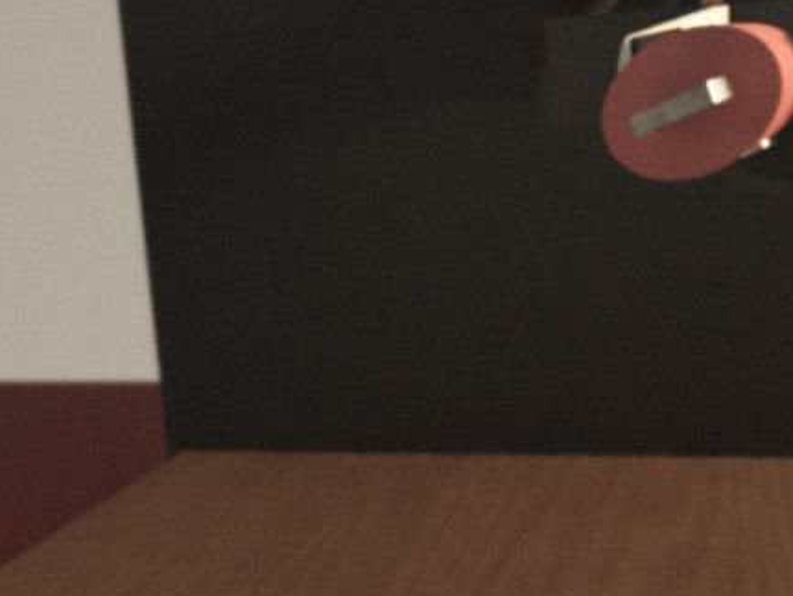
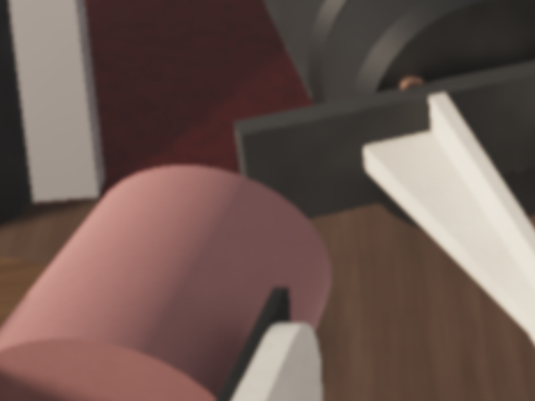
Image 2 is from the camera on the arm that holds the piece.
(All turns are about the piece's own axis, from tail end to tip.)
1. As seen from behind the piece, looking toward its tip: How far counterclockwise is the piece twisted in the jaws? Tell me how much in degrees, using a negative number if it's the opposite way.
-21
